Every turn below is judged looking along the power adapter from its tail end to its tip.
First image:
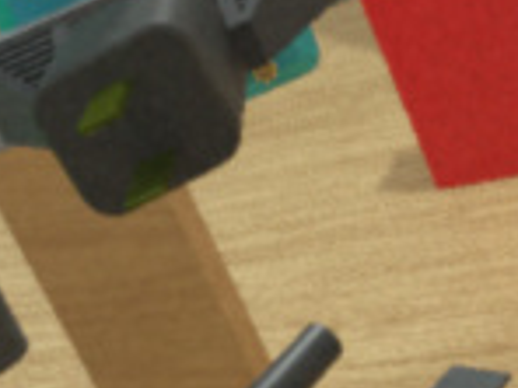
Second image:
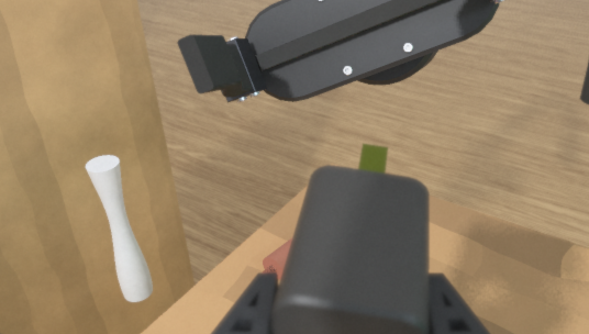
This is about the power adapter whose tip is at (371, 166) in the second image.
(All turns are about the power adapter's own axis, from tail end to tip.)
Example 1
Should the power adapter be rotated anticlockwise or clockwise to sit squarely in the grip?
Anticlockwise
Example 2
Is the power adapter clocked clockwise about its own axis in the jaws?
Yes
